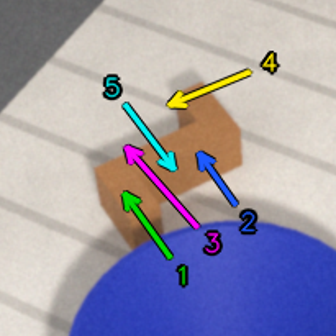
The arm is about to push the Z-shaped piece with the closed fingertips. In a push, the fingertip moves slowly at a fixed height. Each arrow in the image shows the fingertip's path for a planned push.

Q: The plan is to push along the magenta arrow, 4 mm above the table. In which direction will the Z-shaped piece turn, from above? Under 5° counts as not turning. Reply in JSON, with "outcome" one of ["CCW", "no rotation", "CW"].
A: {"outcome": "CW"}
